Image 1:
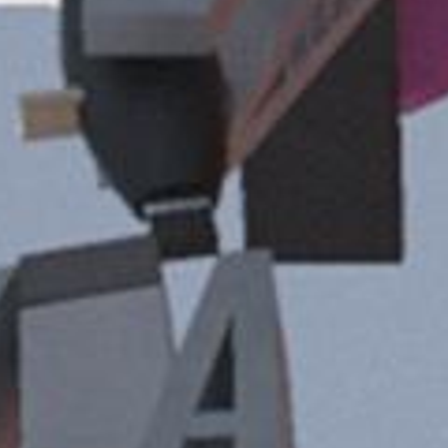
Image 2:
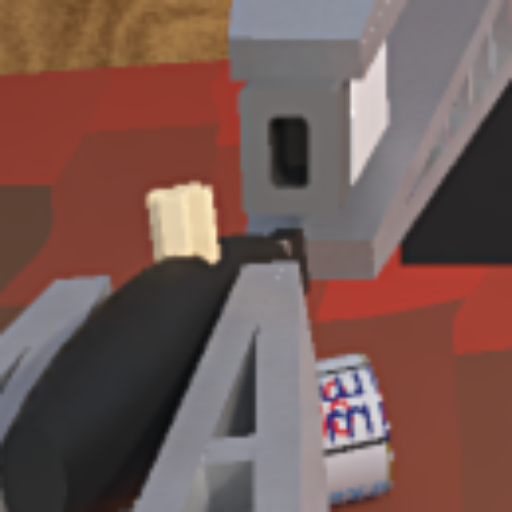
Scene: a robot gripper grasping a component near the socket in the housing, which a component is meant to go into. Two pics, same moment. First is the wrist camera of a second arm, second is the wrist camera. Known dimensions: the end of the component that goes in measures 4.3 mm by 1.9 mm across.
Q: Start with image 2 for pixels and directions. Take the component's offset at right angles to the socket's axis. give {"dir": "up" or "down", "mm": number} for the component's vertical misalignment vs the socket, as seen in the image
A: {"dir": "down", "mm": 6.0}
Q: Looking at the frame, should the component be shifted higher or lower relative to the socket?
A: Higher
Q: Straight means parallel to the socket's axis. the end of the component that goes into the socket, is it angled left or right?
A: right
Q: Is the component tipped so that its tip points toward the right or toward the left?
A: Its tip points toward the right.
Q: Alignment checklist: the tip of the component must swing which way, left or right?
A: left
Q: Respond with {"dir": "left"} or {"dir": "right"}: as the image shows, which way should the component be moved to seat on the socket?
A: {"dir": "left"}
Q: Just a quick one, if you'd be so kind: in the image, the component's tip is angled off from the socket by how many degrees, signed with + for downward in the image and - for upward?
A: +3°
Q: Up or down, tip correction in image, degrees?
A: Up 3°
